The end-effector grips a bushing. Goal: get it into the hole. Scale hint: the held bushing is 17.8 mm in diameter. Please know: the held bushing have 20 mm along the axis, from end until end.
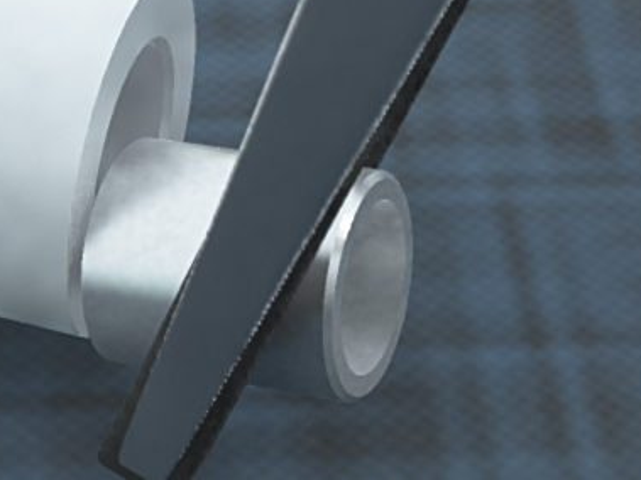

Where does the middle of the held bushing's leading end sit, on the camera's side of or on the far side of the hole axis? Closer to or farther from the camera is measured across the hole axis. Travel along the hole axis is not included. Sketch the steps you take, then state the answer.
Leading end at [133, 249], hole at [134, 153]
Gap along the axis ≈ 2.4 mm
Pushed straight in, it lands at [105, 242]
Its miss has a component of 7.8 px towards the camera
Scale that way ≈ 3.23 px/mm
Offset = 7.8 / 3.23 = 2.4 mm
Final answer: Camera's side

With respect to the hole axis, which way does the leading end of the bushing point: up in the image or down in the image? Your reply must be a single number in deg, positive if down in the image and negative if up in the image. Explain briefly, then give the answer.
Leading end at [133, 249]
20 mm back along its center line: [369, 286]
If it were straight, that would be at [377, 308]
The difference has a component of 19.7 px up in the image
At about 13.12 px/mm, that's 19.7 / 13.12 = 1.5 mm
Its rear end leans asin(1.5 / 20) = 4° that way, so its leading end points down in the image
Final answer: 4

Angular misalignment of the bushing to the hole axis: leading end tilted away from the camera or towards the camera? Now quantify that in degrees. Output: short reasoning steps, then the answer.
If it were straight, the bushing would be seen about 76° from end-on
It's seen about 65° from end-on
Its rear end leans 76 - 65 = 11° towards the camera, so its leading end points away from the camera
Final answer: Away, 11°

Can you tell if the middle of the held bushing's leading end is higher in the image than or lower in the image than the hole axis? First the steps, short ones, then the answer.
Leading end at [133, 249], hole at [134, 153]
Gap along the axis ≈ 2.4 mm
Pushed straight in, it lands at [105, 242]
Its miss has a component of 93.2 px down in the image
Scale that way ≈ 12.64 px/mm
Offset = 93.2 / 12.64 = 7.4 mm
Final answer: Lower

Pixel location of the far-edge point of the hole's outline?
[160, 162]

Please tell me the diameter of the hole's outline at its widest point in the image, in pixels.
225 px

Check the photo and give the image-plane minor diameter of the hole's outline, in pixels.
57 px

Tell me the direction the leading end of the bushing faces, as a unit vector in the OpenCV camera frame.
[-0.93, -0.10, 0.36]
